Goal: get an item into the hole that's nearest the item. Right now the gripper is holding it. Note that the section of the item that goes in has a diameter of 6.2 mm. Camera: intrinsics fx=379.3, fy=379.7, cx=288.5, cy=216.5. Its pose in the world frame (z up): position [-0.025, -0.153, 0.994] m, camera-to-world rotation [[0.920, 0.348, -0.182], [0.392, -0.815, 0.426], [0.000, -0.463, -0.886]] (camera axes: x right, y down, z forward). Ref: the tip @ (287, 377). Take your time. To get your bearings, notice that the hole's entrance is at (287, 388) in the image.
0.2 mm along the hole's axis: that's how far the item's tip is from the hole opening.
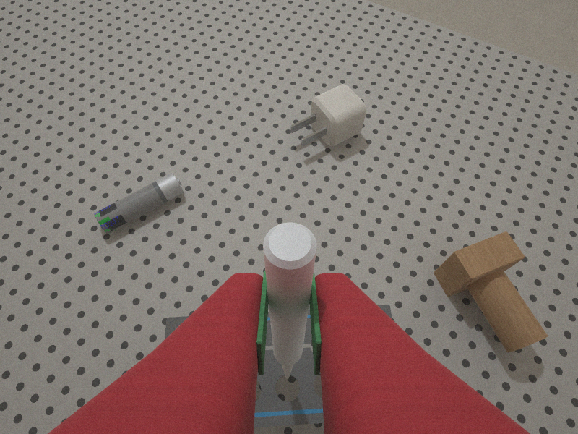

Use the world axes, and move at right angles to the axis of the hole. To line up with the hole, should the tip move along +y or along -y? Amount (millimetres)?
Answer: 3.5 mm -y
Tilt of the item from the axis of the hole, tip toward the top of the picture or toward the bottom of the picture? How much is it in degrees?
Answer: 7 degrees down
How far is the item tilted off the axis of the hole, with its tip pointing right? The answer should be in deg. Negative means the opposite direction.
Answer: 0
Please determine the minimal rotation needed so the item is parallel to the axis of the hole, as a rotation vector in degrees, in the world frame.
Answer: [6, 2, 0]
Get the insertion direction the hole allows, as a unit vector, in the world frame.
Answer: [0.00, 0.00, -1.00]
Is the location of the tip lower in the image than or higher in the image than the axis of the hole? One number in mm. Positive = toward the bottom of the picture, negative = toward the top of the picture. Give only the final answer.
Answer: -3.9
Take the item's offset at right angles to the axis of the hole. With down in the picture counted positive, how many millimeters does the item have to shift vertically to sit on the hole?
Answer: 3.9 mm
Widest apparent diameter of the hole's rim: 27 px
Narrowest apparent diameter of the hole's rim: 24 px
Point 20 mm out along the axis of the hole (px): (287, 384)
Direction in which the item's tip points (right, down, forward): [-0.01, 0.56, 0.83]
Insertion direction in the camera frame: [0.00, 0.46, 0.89]
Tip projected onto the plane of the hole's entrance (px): (287, 377)
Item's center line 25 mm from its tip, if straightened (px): (287, 371)
